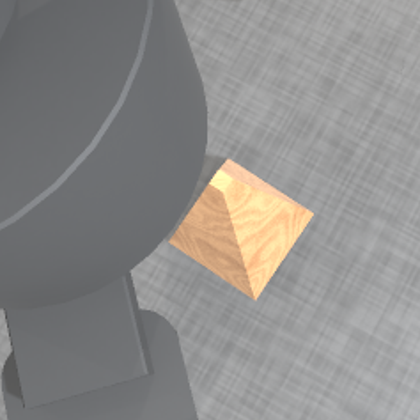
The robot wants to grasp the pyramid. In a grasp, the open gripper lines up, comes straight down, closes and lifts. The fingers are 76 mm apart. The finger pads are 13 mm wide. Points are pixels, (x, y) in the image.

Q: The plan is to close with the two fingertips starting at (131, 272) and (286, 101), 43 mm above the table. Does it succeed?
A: Yes.
